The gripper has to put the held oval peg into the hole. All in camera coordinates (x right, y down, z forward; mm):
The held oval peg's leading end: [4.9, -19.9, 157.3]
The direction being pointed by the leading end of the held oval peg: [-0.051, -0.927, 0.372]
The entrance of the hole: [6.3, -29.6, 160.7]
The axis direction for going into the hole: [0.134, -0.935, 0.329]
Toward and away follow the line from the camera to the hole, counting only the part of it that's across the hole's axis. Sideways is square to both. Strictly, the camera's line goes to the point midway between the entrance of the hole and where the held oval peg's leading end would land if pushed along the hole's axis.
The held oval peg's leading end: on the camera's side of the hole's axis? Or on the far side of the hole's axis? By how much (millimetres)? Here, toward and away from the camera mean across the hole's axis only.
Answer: 0.1 mm to the far side

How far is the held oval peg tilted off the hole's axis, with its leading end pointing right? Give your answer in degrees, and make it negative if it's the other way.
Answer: -11

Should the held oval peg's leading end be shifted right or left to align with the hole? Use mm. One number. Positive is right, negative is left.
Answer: +0.1
